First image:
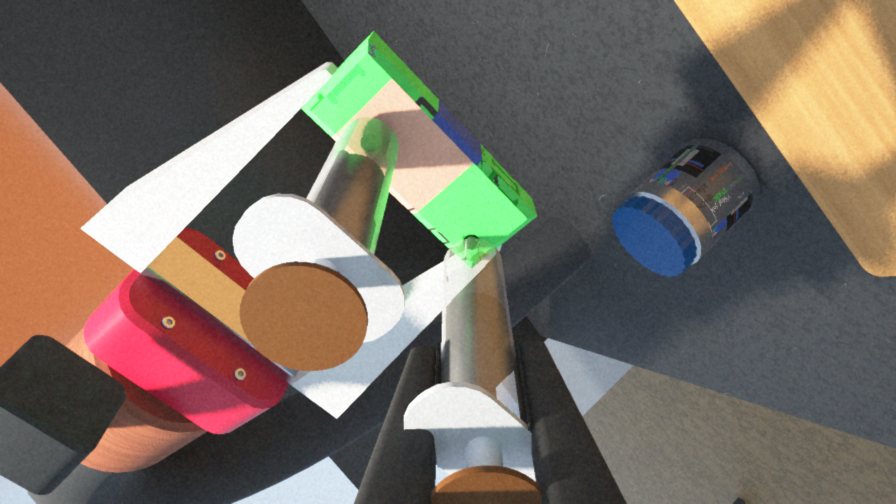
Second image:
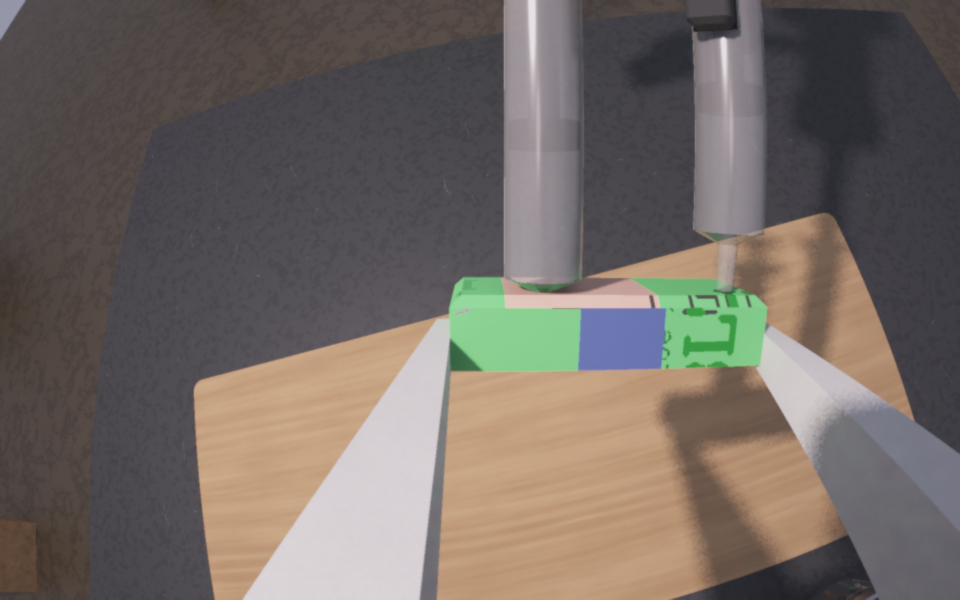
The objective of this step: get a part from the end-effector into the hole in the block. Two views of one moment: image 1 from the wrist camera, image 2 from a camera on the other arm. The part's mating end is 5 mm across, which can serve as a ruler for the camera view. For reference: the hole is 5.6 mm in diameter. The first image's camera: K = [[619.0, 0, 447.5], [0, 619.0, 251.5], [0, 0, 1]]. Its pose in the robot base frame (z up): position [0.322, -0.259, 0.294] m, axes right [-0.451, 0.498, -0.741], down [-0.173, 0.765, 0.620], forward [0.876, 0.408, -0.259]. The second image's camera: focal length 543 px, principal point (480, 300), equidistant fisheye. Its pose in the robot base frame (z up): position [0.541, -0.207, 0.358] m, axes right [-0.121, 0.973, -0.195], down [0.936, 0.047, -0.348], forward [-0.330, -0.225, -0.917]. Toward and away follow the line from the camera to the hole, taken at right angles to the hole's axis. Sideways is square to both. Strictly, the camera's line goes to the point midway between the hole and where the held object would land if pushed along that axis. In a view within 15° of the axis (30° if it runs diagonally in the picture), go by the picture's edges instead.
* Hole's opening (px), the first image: (471, 242)
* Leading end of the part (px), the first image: (471, 242)
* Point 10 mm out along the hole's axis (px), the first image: (472, 257)
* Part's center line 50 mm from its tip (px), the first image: (477, 335)
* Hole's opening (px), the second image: (724, 291)
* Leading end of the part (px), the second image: (724, 290)
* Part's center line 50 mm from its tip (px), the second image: (730, 81)
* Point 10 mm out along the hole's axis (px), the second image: (727, 249)
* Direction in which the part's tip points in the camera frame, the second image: [0.00, 0.98, 0.20]
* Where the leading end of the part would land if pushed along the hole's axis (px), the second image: (724, 291)
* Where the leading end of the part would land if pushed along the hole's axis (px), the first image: (471, 242)
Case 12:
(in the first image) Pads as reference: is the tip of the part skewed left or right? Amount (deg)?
0°
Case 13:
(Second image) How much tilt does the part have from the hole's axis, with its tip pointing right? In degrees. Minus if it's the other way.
0
